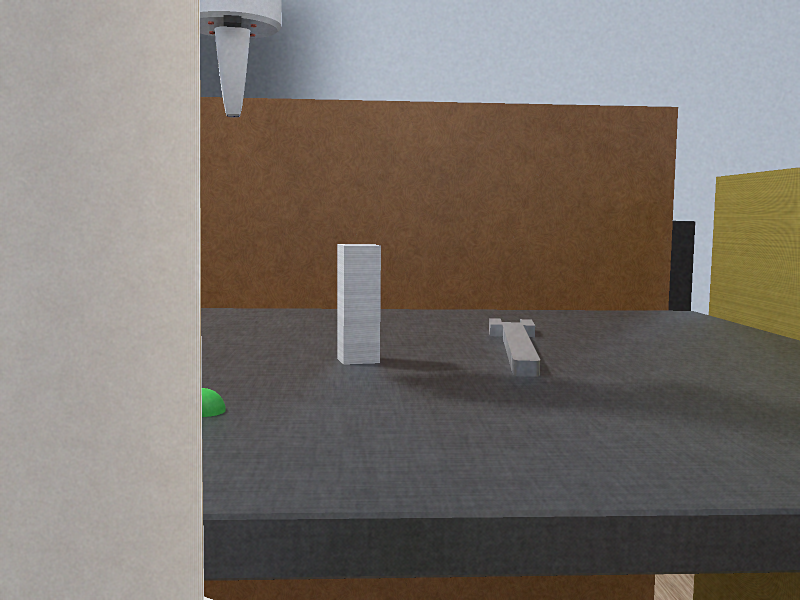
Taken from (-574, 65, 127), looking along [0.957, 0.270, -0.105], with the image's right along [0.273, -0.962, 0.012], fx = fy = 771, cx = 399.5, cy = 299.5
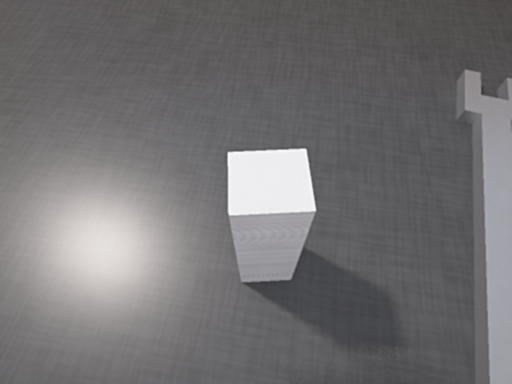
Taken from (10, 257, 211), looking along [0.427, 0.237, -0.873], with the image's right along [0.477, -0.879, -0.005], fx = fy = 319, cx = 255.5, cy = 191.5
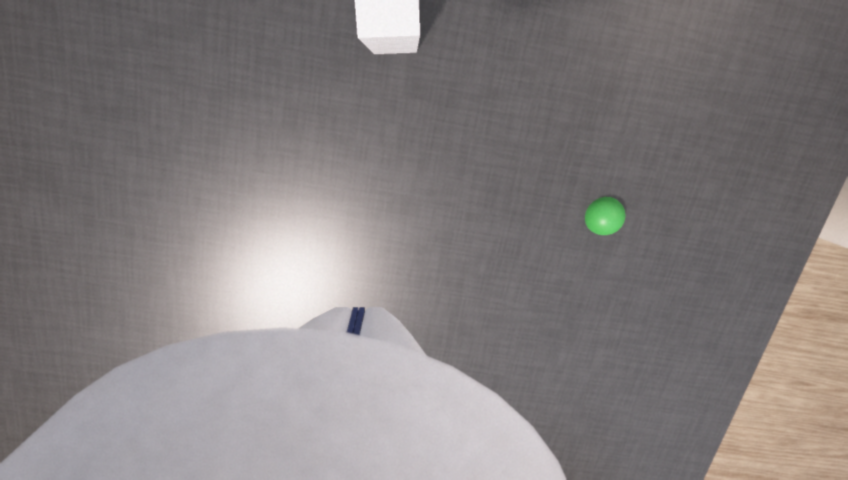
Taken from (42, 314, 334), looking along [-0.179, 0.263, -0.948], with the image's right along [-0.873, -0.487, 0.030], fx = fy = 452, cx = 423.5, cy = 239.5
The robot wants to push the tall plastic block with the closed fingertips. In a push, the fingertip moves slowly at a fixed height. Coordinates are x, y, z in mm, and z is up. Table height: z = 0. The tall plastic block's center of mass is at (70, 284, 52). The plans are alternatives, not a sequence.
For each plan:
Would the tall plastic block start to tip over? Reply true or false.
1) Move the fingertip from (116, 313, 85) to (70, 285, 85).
true
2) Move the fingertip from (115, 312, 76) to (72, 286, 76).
true
